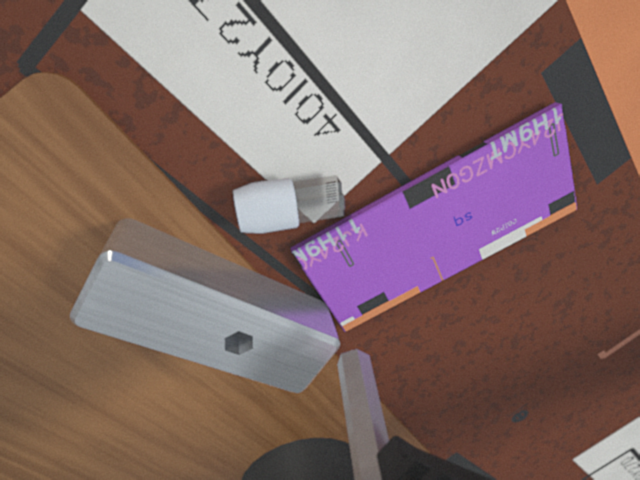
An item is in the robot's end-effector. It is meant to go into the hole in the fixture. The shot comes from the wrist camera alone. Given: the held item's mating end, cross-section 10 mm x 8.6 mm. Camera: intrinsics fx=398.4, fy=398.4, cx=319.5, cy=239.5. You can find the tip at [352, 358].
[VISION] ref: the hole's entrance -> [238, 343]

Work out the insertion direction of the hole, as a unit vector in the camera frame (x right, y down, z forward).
[-0.19, -0.48, 0.86]
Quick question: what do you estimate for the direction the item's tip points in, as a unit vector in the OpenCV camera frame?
[-0.09, -0.59, 0.80]
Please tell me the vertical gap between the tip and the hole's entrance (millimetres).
15.5 mm
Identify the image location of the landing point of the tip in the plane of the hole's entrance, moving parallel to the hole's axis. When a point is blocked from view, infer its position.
[340, 324]
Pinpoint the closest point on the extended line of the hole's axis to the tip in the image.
[240, 380]
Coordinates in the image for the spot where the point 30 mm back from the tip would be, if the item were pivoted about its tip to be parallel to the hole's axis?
[386, 451]
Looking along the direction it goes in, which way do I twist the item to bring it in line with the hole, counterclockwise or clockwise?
Twist it 5° counterclockwise.
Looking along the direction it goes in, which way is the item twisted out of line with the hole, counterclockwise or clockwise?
It's twisted 5° clockwise out of line.
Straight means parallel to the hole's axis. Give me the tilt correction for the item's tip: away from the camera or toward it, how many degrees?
Away from the camera, 7°
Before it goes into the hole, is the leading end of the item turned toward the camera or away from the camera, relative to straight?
toward
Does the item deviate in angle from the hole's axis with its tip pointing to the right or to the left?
right
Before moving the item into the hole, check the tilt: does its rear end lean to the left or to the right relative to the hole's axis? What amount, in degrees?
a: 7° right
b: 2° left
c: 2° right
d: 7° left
d
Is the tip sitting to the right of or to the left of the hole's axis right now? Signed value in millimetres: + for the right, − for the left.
33.7
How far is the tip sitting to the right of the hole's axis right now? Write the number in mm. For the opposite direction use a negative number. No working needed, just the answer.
33.7
